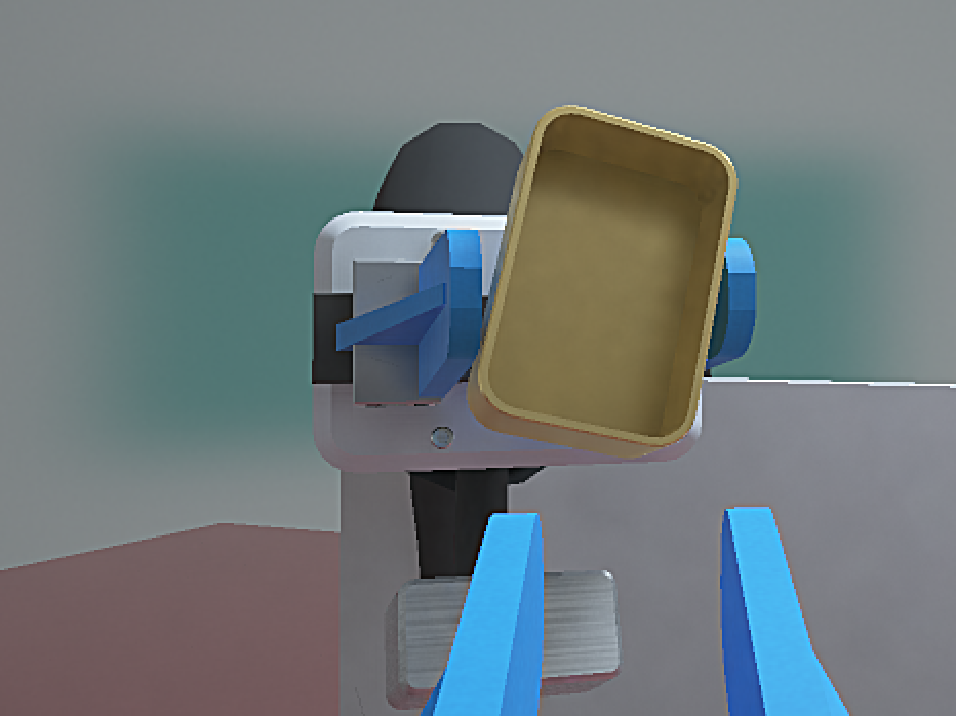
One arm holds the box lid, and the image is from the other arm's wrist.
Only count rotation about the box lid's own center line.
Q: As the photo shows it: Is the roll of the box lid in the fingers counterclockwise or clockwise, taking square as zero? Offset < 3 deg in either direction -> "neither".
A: Clockwise
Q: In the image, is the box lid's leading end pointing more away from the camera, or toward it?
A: Toward
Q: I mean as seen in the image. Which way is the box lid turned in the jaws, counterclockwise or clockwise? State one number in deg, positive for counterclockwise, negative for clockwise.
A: -13
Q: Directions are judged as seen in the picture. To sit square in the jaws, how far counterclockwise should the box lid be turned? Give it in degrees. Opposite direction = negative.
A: 13
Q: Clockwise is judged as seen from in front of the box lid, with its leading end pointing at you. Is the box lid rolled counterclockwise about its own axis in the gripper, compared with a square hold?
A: No
